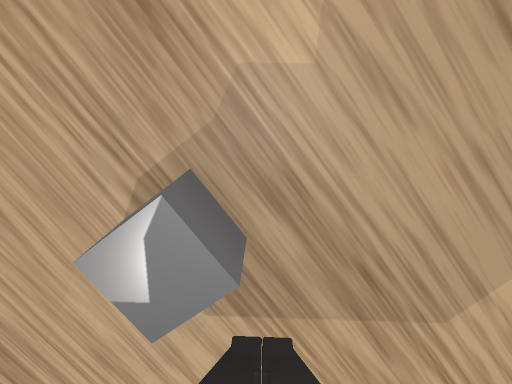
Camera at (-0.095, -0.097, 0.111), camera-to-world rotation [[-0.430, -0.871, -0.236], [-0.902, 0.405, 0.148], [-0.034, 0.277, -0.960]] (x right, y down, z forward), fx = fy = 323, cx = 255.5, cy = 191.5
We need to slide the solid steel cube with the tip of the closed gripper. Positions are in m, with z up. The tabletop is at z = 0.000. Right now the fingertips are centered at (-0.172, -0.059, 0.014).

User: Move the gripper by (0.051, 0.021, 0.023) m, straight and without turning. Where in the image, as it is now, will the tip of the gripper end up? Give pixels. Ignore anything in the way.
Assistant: (107, 287)

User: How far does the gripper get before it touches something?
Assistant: About 0.023 m

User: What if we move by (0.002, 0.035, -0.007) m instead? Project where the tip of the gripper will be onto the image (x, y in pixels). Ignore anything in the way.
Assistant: (180, 355)
